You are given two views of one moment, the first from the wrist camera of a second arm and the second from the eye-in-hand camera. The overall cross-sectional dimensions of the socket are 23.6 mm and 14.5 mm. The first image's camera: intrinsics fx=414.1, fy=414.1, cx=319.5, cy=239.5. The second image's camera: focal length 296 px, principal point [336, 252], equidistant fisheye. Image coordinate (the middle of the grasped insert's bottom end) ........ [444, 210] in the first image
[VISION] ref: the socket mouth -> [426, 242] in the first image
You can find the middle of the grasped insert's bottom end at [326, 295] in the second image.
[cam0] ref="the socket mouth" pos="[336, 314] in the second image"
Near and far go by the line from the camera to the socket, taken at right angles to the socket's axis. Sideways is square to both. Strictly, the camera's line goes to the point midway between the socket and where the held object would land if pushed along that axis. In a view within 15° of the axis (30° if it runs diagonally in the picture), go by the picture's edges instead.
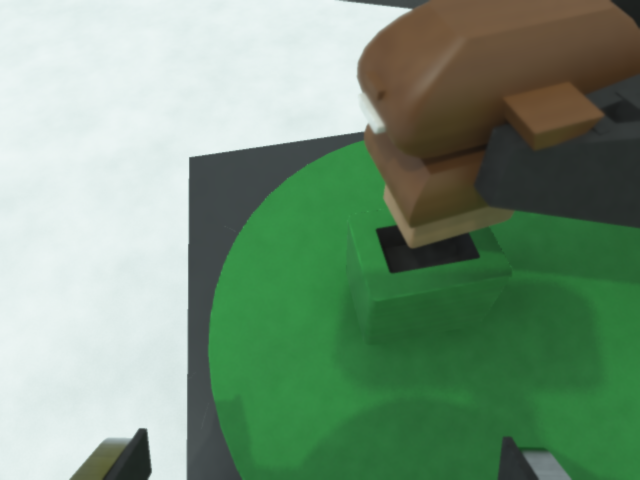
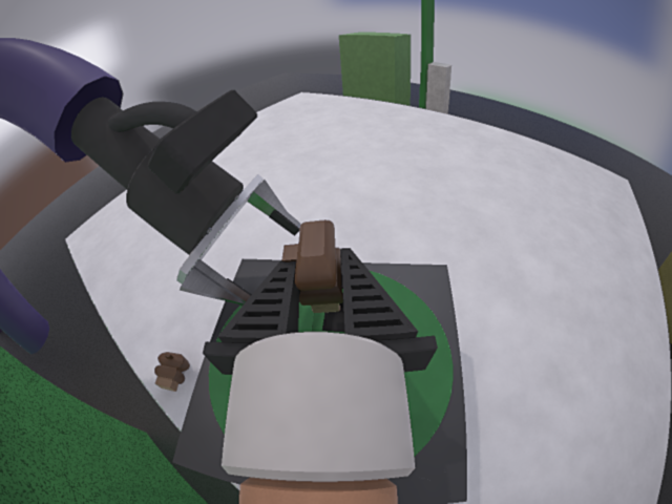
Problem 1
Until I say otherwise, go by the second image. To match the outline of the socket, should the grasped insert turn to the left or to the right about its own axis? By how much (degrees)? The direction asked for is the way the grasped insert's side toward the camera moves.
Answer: 7° left
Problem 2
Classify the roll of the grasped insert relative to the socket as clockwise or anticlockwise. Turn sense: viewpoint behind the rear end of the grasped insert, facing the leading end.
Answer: Anticlockwise
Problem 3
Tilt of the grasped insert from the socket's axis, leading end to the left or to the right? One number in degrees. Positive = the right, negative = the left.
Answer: 2
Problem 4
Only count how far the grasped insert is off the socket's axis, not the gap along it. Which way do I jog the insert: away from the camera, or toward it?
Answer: toward
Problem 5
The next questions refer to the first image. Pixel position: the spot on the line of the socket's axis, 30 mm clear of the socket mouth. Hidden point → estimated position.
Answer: [452, 155]
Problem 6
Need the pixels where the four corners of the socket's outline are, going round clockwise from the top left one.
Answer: [374, 228], [459, 214], [481, 258], [389, 274]
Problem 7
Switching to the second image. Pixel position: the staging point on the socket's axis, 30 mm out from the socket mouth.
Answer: [332, 283]
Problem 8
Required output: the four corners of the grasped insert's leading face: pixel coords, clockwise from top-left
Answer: [314, 280], [338, 278], [339, 311], [313, 313]
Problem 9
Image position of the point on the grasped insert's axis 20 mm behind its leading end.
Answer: [320, 272]
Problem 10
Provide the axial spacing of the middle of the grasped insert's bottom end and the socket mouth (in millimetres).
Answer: 18.2
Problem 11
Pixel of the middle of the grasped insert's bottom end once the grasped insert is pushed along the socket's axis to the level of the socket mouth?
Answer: [329, 312]
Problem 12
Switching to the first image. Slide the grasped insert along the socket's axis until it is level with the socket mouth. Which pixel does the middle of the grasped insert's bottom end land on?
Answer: [429, 256]
